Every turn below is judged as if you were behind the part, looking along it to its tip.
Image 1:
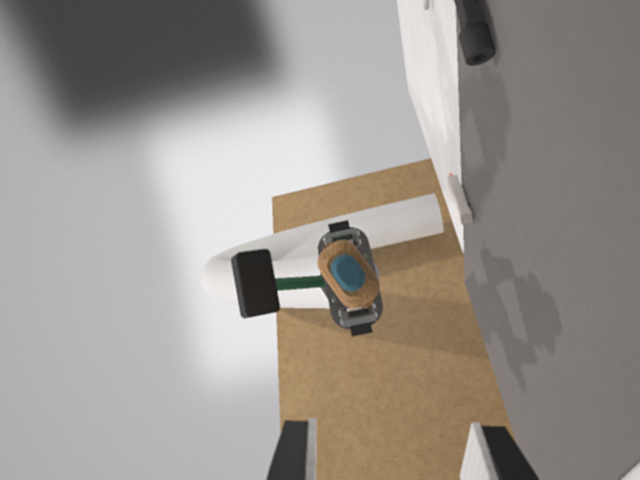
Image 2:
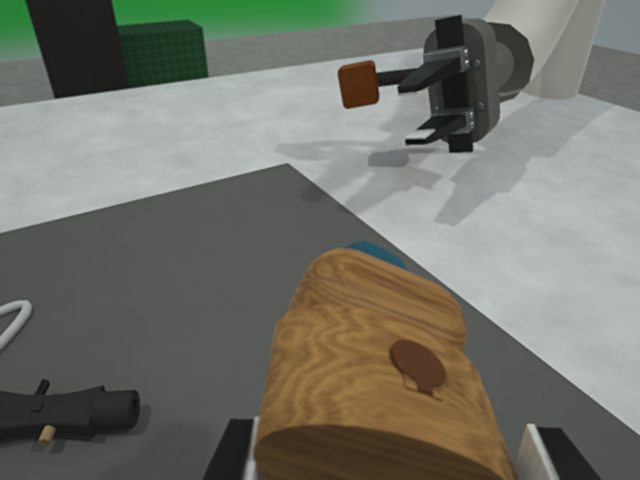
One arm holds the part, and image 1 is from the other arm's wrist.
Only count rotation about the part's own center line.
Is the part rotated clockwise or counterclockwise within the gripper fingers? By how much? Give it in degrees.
24° clockwise

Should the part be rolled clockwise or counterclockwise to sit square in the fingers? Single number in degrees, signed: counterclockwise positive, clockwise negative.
24
